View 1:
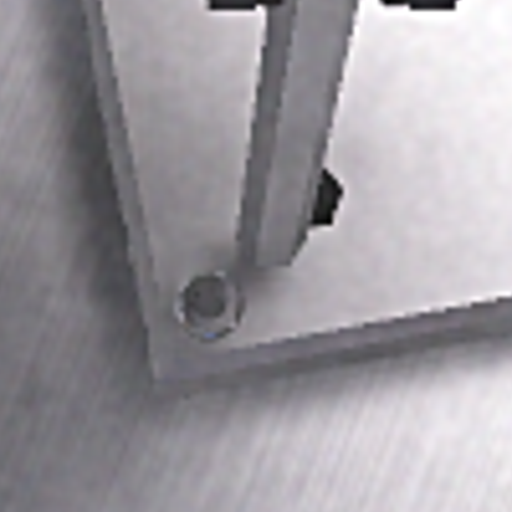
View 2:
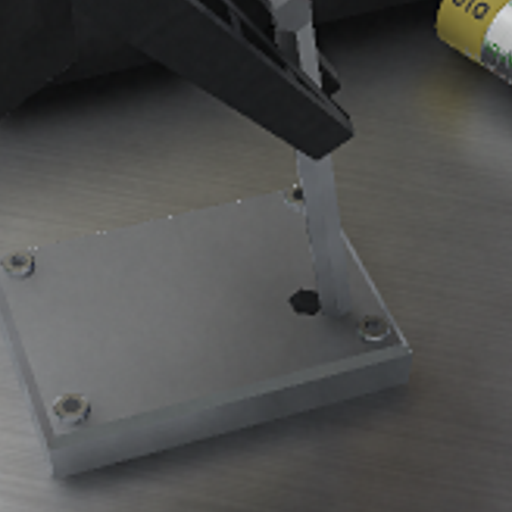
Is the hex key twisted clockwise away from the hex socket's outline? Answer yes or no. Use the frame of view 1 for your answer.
Yes
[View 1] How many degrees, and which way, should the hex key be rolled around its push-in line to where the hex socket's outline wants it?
11.1° counterclockwise.
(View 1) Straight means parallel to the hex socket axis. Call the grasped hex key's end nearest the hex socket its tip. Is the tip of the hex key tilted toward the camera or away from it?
toward
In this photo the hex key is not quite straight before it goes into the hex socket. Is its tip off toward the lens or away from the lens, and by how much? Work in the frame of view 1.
Toward the lens, 9.7°
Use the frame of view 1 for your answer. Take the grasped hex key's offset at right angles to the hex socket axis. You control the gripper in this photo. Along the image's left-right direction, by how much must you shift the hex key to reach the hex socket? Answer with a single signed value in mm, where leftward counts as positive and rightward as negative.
-2.0 mm
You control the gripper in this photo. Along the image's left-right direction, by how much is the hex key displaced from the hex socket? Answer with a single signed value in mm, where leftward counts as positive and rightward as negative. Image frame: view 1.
+2.0 mm
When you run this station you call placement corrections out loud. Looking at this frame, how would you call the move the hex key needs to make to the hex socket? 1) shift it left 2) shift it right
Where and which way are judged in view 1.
2
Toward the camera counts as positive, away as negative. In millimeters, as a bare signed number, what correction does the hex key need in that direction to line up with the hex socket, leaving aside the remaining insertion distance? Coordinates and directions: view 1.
-5.2
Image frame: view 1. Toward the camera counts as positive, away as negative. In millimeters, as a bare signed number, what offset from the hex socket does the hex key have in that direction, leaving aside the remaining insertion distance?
5.2
